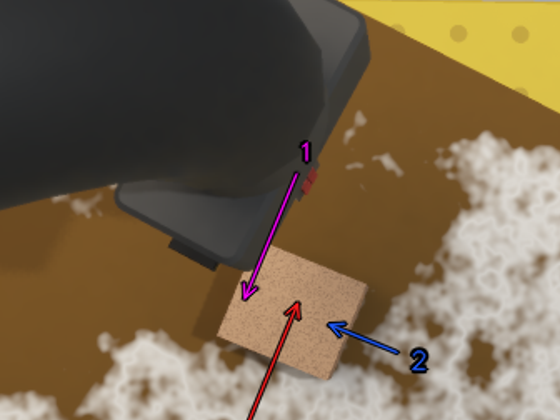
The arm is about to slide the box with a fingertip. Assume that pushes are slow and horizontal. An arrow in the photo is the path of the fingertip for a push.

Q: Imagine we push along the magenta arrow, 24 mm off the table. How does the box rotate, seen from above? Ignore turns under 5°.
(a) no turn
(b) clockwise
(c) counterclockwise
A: c

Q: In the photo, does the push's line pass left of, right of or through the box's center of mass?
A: Left of it

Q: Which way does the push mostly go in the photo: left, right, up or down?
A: down

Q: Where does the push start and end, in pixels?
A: From (296, 173) to (244, 297)
